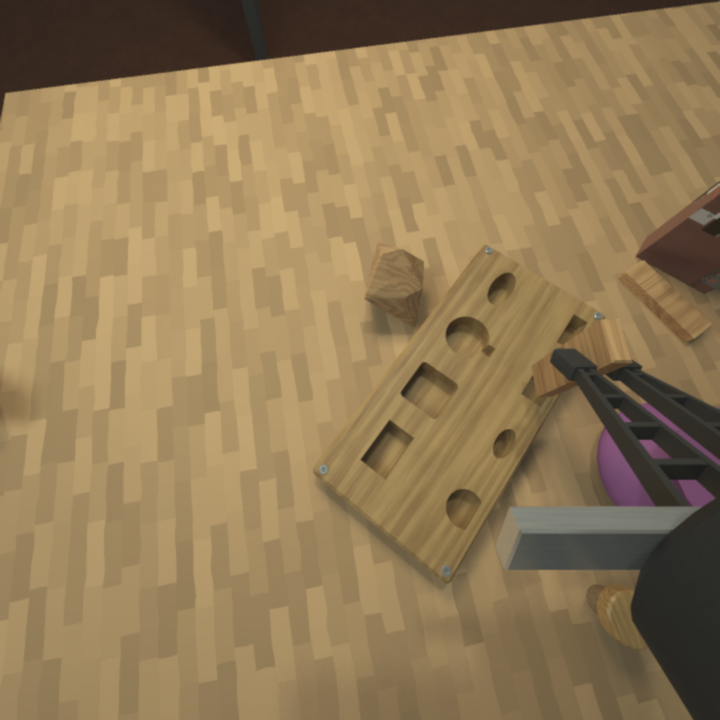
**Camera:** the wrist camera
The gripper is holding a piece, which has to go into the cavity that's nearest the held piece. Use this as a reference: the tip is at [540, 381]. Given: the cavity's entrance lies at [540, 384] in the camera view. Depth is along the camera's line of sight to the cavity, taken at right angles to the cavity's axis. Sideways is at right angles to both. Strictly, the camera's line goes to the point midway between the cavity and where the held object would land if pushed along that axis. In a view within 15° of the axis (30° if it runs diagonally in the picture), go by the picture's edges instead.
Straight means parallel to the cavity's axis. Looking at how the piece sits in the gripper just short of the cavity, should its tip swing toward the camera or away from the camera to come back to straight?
Its tip should swing 2° toward the camera.
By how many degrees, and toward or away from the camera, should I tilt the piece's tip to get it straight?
2 degrees, toward the camera.
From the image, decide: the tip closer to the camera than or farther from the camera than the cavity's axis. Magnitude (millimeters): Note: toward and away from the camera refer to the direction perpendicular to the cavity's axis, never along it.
Closer, 7.2 mm
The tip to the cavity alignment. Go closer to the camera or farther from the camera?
Farther
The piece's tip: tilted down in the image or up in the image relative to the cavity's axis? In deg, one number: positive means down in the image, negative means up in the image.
3
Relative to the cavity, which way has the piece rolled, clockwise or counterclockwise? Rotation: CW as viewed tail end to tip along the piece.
Counterclockwise
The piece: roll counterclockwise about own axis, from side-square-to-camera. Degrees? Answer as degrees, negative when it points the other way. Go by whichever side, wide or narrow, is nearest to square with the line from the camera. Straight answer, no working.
-27
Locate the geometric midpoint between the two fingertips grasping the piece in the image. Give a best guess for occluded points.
[582, 355]
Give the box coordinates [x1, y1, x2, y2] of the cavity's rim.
[521, 363, 559, 407]
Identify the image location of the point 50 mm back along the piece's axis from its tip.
[599, 349]
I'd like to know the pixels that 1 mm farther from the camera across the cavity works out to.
1.6
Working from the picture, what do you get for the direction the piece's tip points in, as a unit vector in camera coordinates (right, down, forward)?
[0.05, 0.33, 0.94]
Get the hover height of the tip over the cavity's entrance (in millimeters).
13.2 mm
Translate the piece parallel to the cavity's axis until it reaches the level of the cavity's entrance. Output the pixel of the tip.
[528, 386]
